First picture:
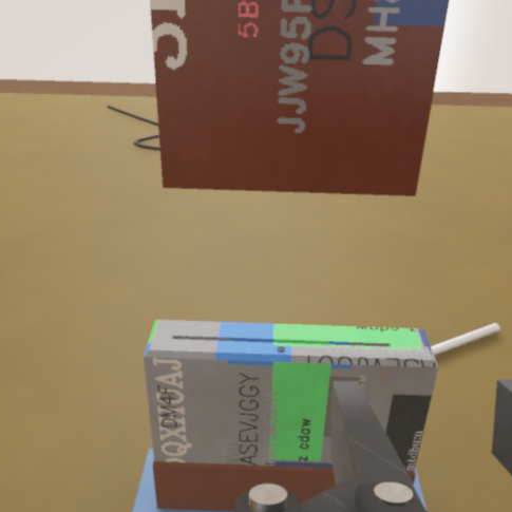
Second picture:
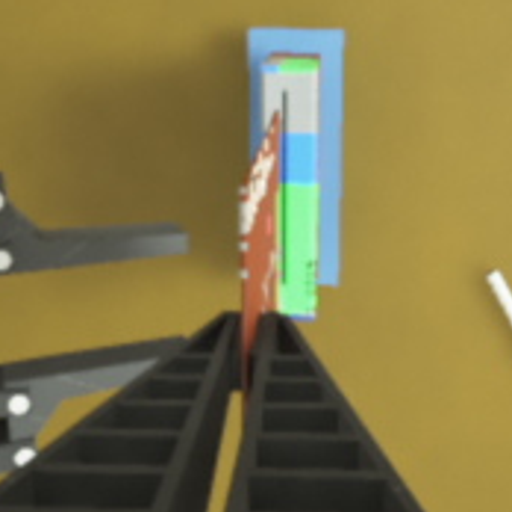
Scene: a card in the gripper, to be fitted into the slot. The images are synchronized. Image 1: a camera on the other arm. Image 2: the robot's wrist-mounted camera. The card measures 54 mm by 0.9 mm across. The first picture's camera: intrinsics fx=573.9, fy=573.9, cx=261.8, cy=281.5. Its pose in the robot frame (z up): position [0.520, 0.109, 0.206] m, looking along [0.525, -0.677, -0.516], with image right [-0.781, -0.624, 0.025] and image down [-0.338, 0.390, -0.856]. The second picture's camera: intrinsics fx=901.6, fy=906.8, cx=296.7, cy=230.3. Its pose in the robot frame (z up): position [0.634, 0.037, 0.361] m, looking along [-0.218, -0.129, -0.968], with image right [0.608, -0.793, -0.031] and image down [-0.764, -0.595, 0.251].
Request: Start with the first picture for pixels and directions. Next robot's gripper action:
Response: It's lined up and straight, so guide it straight in.
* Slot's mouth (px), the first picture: [281, 341]
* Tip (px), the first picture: [288, 191]
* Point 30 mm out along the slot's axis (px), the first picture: [286, 232]
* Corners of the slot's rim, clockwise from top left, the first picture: [175, 335], [386, 343], [387, 346], [174, 339]
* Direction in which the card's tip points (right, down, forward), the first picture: [-0.02, 0.86, 0.52]
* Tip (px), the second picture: [276, 226]
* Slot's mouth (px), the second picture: [284, 190]
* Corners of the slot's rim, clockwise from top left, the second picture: [281, 93], [287, 93], [286, 283], [281, 283]
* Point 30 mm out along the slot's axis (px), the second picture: [278, 216]
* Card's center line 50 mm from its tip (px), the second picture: [262, 296]
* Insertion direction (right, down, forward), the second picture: [0.03, -0.25, 0.97]
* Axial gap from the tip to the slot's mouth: 40 mm
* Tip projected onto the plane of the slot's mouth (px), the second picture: [284, 190]
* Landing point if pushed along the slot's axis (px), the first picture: [281, 340]
